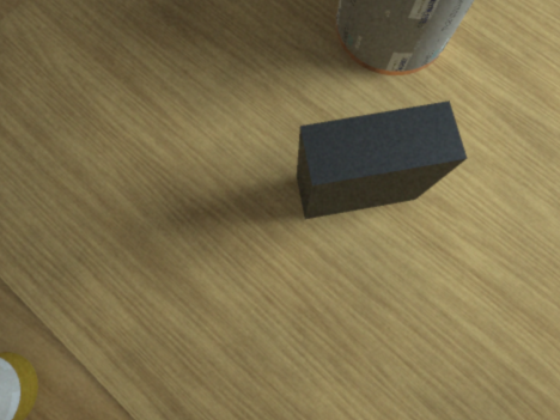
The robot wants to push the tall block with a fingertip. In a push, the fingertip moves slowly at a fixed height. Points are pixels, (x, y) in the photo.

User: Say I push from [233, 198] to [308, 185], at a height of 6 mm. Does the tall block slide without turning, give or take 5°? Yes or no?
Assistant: Yes
